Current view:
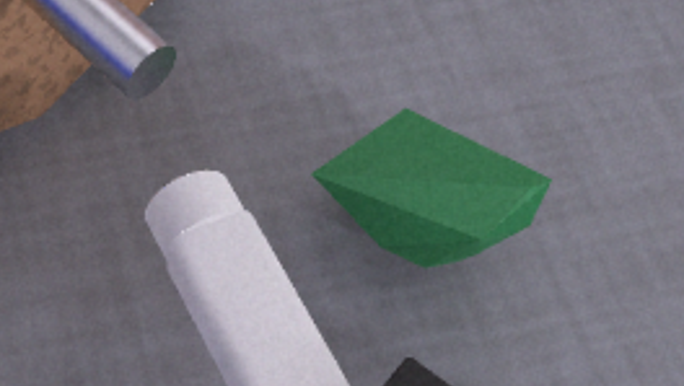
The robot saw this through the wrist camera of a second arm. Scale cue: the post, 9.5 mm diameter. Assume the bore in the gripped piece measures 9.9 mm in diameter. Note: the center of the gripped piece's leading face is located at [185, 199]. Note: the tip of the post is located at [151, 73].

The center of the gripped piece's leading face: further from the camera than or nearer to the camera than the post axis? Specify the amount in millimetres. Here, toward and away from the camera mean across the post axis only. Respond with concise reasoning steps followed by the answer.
Leading end at [185, 199], post at [151, 73]
Gap along the axis ≈ 9.2 mm
Pushed straight on, it lands at [145, 161]
Its miss has a component of 54.6 px further from the camera
Scale that way ≈ 2.87 px/mm
Offset = 54.6 / 2.87 = 19.0 mm
Answer: further, 19.0 mm

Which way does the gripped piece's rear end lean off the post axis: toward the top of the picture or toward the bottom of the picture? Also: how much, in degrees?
down, 16°

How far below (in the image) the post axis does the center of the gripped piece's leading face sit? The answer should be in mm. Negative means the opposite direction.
10.1

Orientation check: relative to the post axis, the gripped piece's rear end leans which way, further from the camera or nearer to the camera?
nearer

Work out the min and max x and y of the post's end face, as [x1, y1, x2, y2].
[126, 45, 176, 99]

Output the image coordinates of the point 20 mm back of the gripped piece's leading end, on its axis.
[243, 305]

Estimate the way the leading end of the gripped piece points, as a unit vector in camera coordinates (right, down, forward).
[-0.41, -0.75, 0.52]

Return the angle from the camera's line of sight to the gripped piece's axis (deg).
60°

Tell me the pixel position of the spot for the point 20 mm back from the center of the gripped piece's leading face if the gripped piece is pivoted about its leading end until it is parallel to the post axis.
[279, 286]
